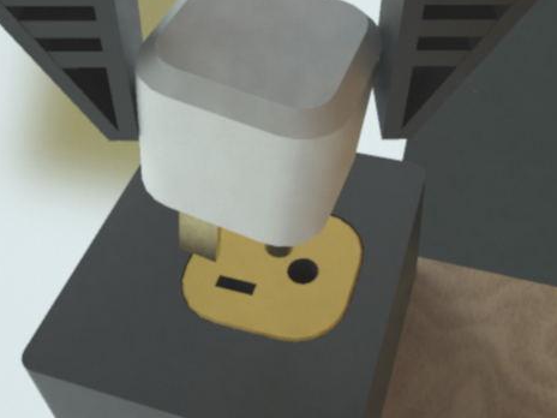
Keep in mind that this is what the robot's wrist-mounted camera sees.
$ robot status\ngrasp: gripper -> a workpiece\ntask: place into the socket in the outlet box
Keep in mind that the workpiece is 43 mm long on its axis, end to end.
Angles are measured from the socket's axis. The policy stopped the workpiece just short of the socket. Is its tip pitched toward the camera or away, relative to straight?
Its tip is pitched away from the camera.
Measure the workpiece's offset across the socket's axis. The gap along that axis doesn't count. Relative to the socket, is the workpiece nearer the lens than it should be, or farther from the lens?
Nearer
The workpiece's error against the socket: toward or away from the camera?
Toward
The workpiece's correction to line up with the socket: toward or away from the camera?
Away
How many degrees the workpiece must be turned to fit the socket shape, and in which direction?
3° counterclockwise
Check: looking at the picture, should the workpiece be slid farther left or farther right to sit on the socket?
Farther right
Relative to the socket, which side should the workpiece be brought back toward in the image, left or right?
Right
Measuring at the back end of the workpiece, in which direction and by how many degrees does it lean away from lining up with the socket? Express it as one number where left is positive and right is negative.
-9°
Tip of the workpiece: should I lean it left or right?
Right.
